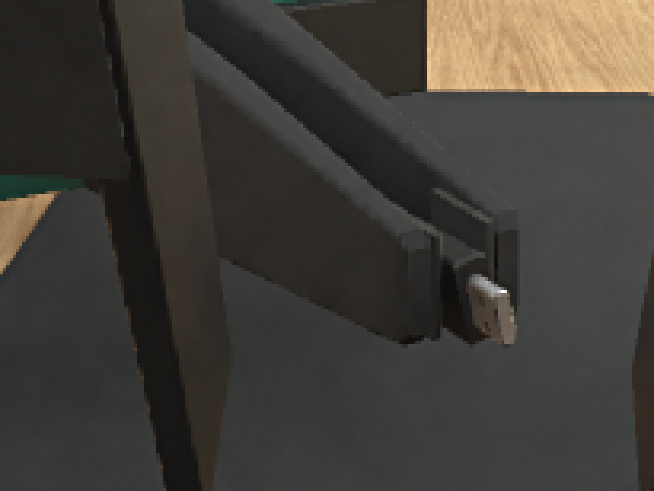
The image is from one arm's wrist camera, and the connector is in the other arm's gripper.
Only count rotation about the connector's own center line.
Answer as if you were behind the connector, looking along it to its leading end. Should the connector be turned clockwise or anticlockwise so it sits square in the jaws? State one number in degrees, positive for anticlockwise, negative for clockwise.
12
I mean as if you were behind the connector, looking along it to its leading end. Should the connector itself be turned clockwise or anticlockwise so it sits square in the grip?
anticlockwise
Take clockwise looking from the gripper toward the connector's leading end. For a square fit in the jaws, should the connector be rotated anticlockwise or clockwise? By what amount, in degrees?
12 degrees anticlockwise
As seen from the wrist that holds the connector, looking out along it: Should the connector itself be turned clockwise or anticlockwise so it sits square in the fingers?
anticlockwise
